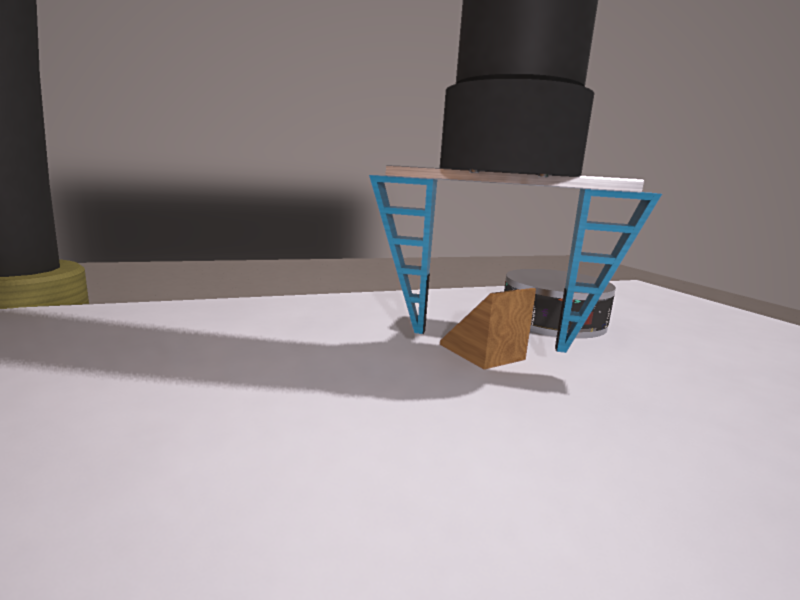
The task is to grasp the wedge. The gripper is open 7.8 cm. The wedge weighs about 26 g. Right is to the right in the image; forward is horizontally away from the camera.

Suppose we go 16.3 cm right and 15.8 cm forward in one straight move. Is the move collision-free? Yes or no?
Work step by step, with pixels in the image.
Path of the gripper's tip: (488, 340) to (629, 290)
Height above the table: 1.7 cm to 1.7 cm
After 10.6 cm, a finger hits the can at (519, 282).
Answer: No
